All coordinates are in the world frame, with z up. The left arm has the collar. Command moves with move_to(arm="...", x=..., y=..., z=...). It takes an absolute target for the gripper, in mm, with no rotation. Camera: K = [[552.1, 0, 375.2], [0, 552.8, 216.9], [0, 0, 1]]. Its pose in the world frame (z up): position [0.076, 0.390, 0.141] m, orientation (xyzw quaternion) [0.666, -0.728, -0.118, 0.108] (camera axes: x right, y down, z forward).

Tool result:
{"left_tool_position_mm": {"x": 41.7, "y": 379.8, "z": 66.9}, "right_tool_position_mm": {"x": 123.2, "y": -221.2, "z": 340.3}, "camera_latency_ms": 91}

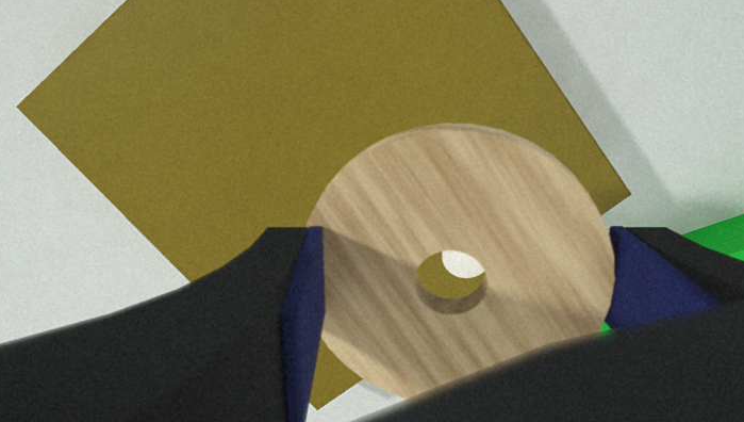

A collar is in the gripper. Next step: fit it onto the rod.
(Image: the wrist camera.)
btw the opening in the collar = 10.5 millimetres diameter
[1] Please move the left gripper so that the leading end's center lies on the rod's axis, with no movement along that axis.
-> move_to(arm="left", x=41.8, y=376.5, z=66.9)
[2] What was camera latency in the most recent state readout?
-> 91 ms
